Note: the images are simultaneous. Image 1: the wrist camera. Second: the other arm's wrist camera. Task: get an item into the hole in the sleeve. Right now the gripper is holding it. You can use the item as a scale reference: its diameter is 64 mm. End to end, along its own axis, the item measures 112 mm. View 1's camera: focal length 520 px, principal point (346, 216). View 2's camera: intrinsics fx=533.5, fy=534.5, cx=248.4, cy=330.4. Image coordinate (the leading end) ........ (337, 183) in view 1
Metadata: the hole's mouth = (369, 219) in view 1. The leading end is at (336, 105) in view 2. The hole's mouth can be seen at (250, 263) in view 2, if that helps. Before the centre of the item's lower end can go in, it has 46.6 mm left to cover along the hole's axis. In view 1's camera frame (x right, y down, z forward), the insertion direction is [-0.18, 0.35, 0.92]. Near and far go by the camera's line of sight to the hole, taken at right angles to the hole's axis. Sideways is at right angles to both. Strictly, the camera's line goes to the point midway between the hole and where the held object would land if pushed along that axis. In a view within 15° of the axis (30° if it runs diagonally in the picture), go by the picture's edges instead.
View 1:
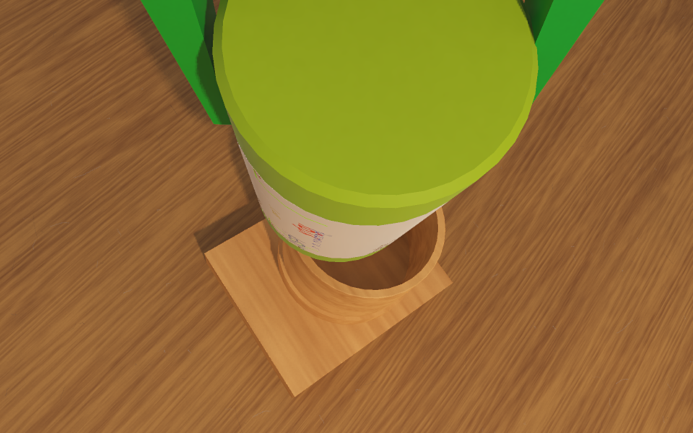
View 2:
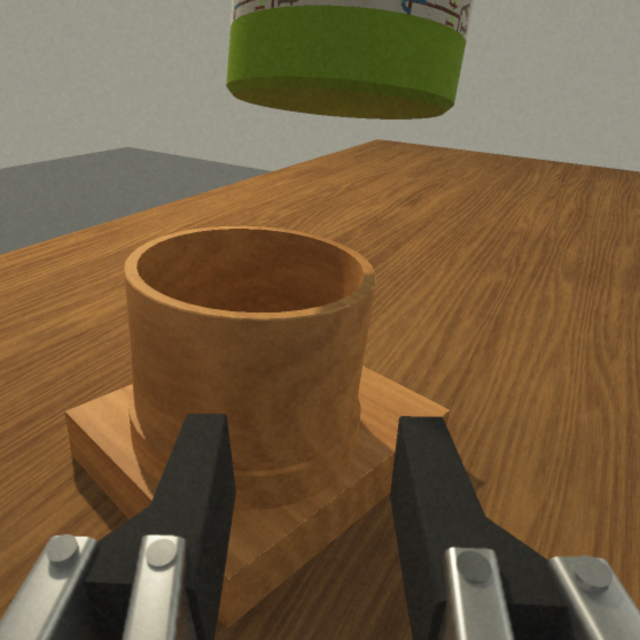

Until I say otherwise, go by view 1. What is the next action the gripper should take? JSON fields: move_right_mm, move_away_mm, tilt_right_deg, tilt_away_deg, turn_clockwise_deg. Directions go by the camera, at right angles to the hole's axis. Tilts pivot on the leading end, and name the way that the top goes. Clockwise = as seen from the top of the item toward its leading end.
{"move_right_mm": 19.8, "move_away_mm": 13.0, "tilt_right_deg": 0, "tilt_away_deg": 12, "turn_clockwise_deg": 0}
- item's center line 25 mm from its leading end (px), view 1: (342, 166)
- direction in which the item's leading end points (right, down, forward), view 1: [-0.09, 0.18, 0.98]
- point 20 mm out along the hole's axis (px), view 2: (253, 200)
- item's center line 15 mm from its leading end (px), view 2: (343, 47)
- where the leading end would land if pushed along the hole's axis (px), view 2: (320, 258)
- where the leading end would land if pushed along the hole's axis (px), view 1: (322, 222)
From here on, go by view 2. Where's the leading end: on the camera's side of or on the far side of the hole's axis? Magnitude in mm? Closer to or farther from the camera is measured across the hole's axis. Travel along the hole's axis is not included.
8 mm to the far side
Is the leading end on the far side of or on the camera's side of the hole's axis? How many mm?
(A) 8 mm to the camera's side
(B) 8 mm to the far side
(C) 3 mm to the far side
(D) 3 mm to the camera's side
B
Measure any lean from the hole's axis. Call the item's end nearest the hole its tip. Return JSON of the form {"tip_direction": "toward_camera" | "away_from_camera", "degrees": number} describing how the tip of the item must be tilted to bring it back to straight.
{"tip_direction": "away_from_camera", "degrees": 11}
